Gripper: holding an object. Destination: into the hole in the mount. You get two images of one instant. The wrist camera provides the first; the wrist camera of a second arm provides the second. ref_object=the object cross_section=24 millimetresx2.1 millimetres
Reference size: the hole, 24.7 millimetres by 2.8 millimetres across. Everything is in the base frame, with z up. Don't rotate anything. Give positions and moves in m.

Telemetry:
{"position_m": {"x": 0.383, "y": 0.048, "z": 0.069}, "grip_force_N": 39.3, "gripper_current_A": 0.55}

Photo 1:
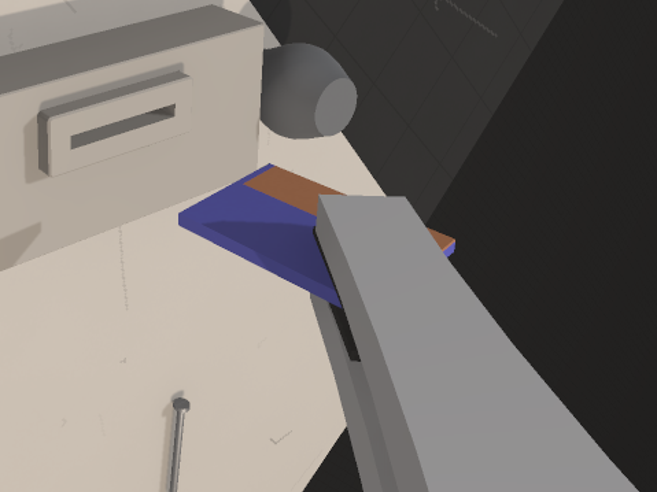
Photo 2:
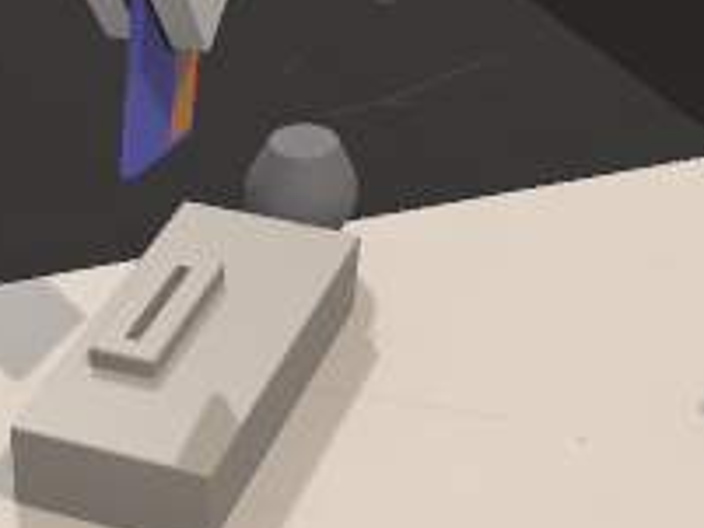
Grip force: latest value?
39.3 N

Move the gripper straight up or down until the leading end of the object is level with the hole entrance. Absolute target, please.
{"x": 0.383, "y": 0.048, "z": 0.040}
